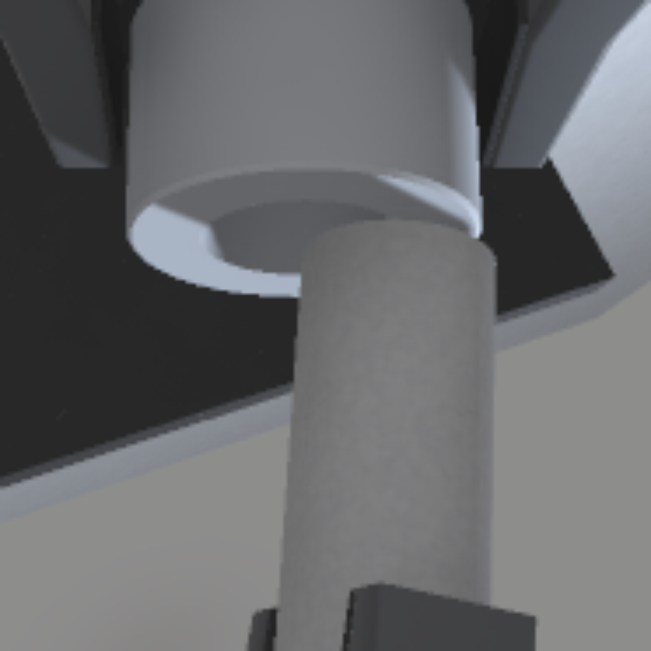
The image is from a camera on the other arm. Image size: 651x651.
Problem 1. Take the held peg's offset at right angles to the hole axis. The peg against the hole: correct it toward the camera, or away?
toward the camera
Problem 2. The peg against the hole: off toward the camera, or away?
away
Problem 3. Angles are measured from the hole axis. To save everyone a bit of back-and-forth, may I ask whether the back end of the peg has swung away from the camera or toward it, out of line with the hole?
Toward
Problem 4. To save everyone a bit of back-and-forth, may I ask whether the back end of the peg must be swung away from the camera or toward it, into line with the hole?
Away
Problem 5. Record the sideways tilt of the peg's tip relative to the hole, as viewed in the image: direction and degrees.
Right, 4°
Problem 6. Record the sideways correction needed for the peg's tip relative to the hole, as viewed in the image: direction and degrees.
Left, 4°
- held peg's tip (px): (398, 263)
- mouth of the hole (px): (302, 240)
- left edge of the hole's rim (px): (201, 242)
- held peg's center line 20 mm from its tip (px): (387, 523)
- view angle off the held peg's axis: 64 degrees
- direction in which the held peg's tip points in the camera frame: [0.08, -0.92, 0.38]
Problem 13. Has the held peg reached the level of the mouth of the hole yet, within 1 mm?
yes
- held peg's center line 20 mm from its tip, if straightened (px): (406, 529)
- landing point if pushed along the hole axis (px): (398, 251)
